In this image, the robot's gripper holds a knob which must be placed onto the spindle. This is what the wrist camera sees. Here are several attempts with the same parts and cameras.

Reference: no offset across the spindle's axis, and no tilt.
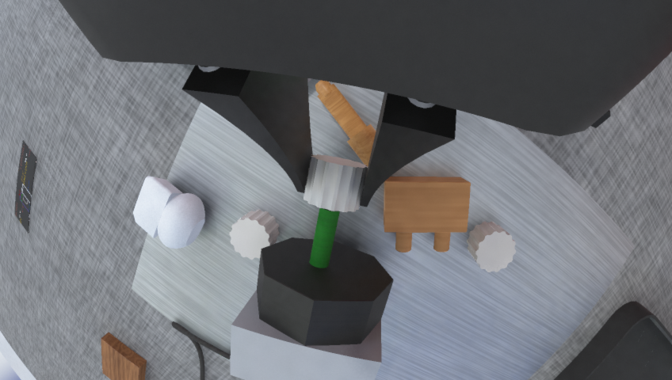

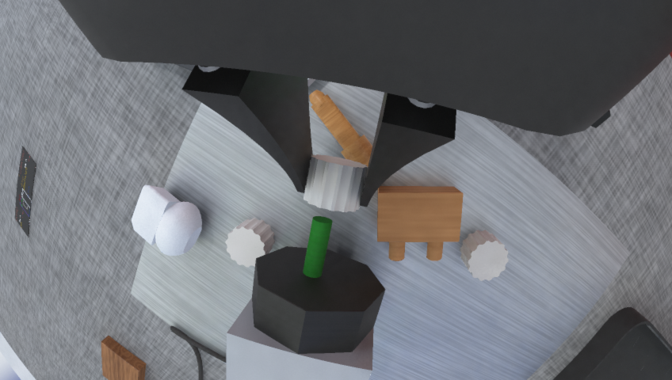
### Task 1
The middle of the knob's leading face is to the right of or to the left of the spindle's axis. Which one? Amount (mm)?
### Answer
Right, 2 mm
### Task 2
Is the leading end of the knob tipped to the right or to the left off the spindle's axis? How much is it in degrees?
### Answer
0°
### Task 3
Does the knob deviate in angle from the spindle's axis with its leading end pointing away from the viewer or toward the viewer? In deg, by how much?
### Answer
0°

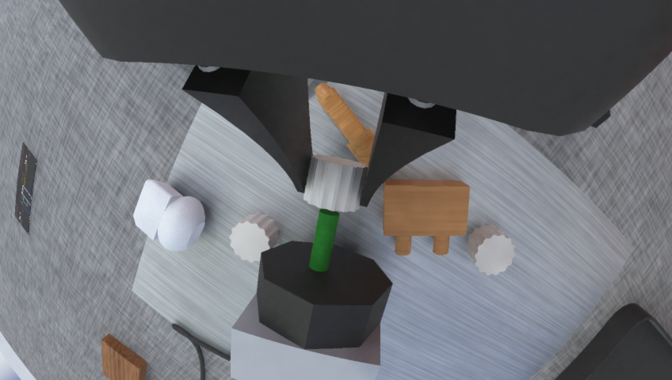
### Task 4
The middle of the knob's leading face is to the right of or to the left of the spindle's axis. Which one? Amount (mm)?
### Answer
0 mm
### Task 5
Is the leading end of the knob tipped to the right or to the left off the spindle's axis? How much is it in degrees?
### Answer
0°
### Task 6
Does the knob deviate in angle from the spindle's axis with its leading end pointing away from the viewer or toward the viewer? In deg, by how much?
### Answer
0°

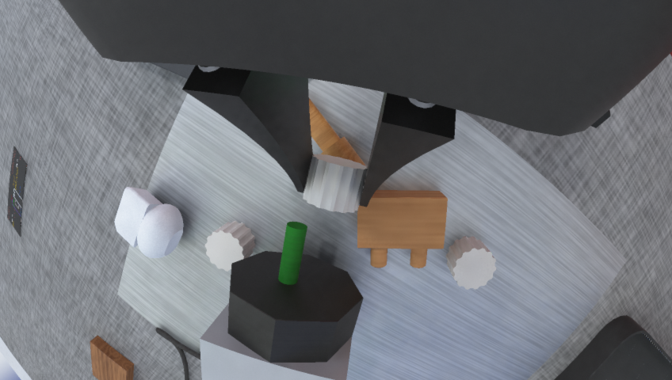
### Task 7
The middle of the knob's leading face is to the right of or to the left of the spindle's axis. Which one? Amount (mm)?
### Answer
Right, 12 mm
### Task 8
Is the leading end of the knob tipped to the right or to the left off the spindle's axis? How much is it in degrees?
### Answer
Left, 2°
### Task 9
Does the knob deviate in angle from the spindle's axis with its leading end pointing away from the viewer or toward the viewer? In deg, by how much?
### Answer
Away, 1°

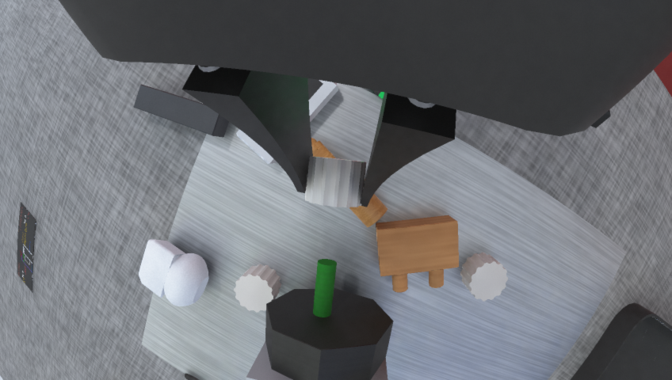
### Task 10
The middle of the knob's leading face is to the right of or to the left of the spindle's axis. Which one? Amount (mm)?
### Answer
0 mm
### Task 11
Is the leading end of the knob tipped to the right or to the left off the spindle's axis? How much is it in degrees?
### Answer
0°
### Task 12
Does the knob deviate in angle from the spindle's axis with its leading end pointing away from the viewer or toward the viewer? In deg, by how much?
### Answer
0°

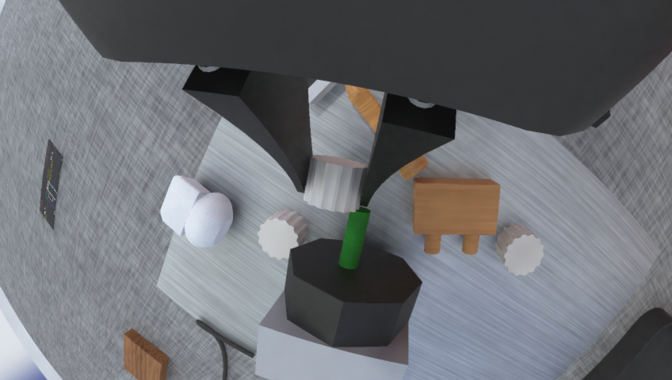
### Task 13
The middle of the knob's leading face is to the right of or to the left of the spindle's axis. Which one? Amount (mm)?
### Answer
Left, 13 mm
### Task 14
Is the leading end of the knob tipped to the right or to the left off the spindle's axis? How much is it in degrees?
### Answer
0°
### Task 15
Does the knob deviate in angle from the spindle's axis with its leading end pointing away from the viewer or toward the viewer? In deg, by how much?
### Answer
0°

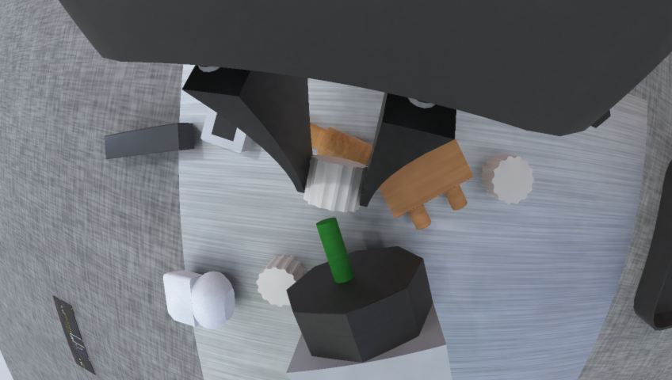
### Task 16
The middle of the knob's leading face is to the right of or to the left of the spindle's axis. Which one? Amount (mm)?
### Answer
Right, 4 mm
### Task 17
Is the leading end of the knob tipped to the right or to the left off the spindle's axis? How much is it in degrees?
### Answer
Left, 28°
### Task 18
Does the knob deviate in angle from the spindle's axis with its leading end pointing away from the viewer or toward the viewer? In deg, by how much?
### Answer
Away, 8°

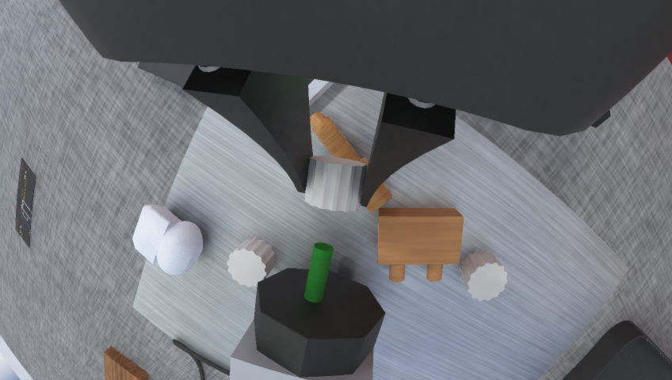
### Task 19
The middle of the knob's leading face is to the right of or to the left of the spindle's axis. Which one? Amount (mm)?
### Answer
0 mm
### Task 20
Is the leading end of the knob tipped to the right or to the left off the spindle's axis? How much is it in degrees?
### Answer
Right, 3°
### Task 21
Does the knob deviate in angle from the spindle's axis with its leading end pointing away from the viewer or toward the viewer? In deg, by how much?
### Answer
0°
